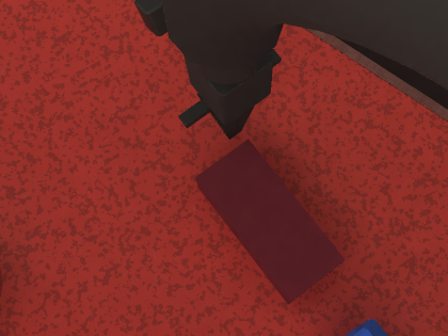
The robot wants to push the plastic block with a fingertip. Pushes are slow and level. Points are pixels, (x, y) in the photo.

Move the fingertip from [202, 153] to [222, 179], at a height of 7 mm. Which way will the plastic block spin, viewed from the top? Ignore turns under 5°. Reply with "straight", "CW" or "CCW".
straight
